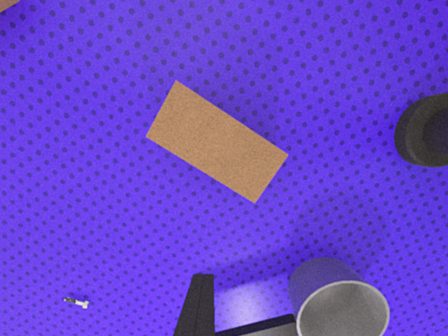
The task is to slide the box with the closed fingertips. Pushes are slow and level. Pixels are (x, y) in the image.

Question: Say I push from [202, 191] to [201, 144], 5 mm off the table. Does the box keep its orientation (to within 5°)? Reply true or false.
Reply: false
